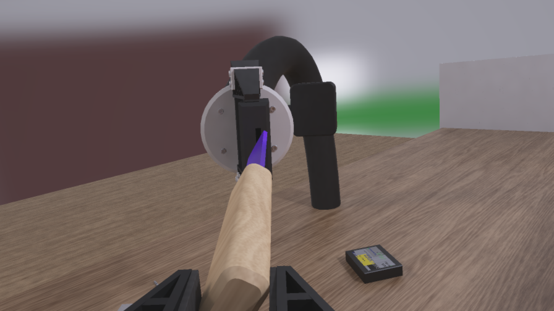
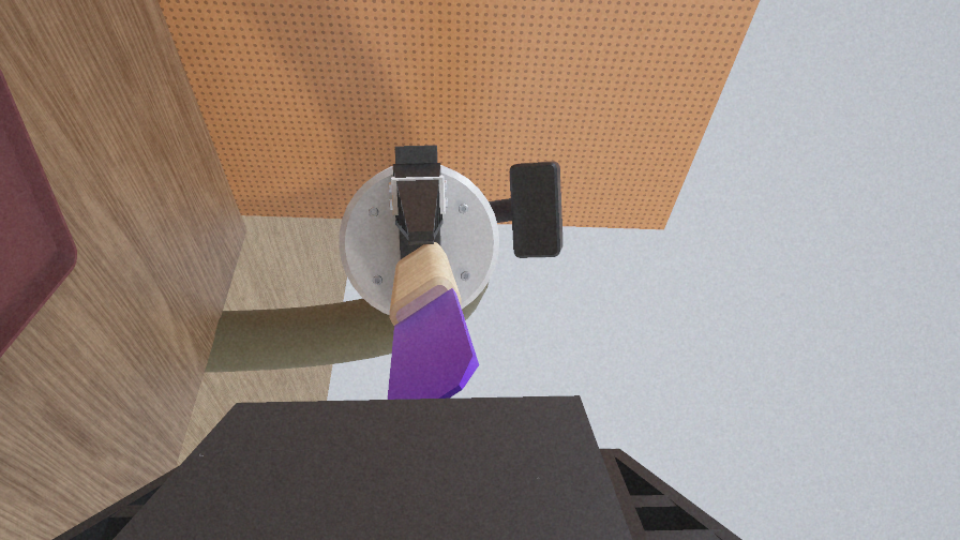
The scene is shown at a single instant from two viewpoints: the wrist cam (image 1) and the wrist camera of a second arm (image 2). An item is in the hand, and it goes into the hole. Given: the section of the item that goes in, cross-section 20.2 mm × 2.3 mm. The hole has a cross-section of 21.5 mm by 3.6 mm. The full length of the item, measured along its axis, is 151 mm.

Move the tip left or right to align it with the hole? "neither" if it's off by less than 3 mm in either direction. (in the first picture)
neither

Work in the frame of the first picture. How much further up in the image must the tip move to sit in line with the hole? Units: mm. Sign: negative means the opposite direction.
-3.6

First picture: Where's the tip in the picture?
[258, 142]

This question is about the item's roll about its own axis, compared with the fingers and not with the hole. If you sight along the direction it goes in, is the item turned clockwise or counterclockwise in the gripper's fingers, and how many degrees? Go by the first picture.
Clockwise, 31 degrees

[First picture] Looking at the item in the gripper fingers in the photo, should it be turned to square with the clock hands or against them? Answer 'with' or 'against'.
against

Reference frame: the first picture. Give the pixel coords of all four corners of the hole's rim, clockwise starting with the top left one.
[255, 128], [260, 128], [262, 159], [257, 160]

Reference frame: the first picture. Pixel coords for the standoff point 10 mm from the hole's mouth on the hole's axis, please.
[258, 146]

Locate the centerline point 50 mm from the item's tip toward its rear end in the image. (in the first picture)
[254, 168]

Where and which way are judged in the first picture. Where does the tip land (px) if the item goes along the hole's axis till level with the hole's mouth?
[258, 138]

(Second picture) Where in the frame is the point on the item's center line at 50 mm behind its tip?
[427, 329]

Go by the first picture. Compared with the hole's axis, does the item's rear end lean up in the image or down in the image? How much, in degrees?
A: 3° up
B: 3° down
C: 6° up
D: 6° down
D

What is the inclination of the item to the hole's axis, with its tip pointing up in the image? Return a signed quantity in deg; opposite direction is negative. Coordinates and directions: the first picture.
6

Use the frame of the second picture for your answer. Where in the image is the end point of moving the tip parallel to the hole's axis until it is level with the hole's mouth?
[427, 439]

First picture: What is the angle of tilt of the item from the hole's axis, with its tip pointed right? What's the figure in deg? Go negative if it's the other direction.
2

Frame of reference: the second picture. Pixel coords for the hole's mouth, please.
[405, 439]

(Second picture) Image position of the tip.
[434, 404]

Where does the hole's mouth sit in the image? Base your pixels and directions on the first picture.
[258, 144]

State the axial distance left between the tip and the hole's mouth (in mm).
13.4 mm

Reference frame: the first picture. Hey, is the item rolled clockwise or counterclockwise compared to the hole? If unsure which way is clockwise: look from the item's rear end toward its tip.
clockwise

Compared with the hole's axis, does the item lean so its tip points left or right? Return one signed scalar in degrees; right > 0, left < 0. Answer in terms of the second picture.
6

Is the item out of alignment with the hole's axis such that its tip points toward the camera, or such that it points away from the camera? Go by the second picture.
toward

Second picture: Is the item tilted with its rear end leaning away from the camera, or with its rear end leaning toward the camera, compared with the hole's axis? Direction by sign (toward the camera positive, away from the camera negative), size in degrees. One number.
-3
